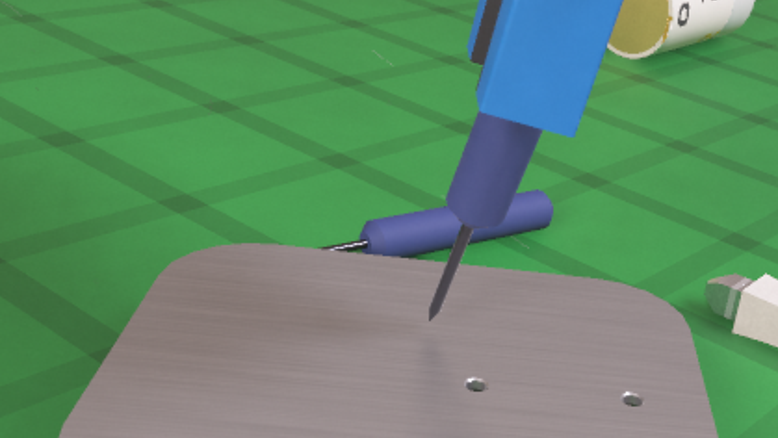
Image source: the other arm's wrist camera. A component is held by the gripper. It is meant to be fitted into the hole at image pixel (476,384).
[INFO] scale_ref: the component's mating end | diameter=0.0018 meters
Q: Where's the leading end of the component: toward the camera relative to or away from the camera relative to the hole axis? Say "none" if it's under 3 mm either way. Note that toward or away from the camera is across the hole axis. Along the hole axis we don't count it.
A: Away
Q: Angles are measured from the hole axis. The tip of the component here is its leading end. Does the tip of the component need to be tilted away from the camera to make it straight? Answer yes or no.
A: no
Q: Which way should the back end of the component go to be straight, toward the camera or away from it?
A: Away from the camera, by 13°.
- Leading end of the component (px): (429, 320)
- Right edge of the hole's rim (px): (487, 385)
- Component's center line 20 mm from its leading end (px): (469, 222)
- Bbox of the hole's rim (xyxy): [465, 379, 487, 390]
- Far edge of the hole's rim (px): (476, 379)
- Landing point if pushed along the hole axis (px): (429, 329)
